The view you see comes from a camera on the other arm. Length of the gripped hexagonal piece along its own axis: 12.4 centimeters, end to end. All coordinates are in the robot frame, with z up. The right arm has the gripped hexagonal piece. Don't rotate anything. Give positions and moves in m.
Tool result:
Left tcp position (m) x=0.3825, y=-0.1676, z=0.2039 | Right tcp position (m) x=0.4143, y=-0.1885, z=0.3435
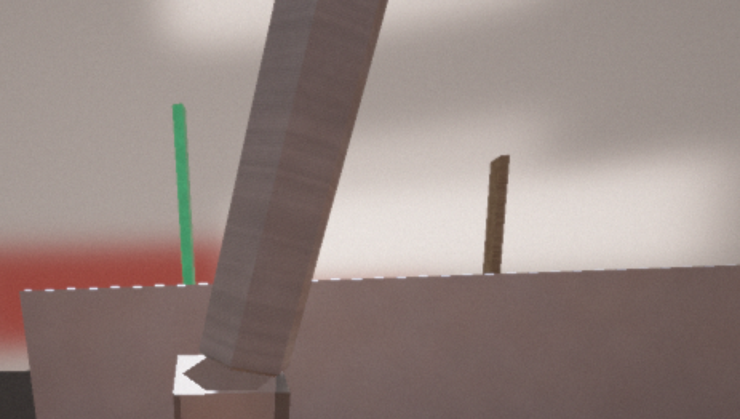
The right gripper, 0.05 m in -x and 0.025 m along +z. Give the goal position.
x=0.3643, y=-0.1885, z=0.3685
